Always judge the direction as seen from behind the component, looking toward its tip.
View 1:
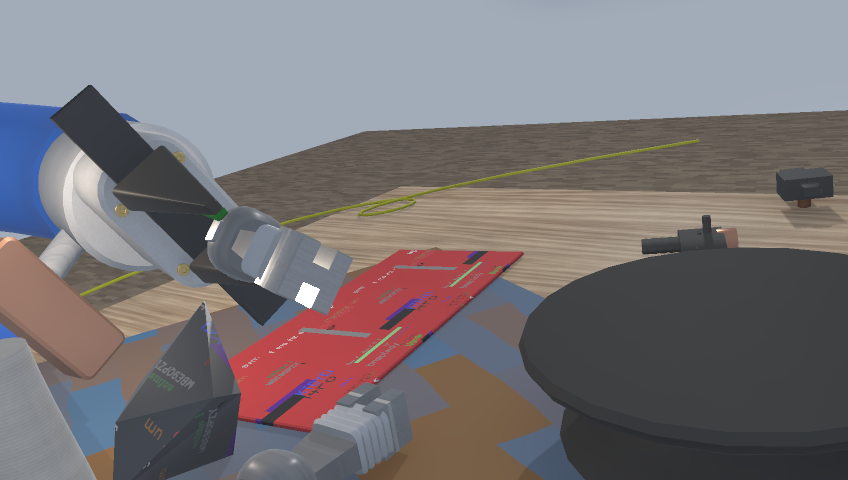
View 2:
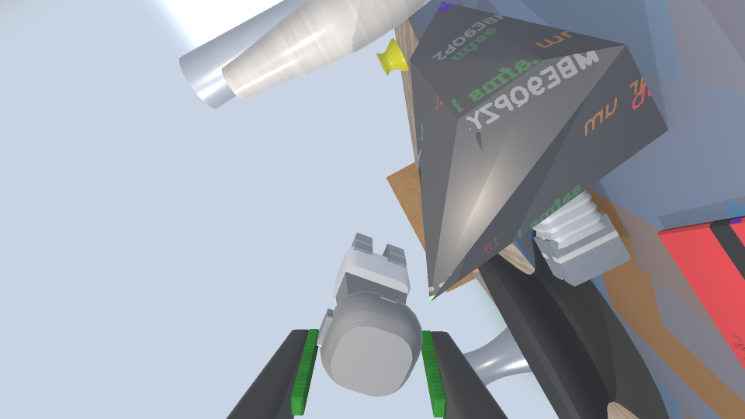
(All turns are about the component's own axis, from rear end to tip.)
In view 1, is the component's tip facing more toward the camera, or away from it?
toward
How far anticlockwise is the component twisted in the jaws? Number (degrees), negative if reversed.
-20.3
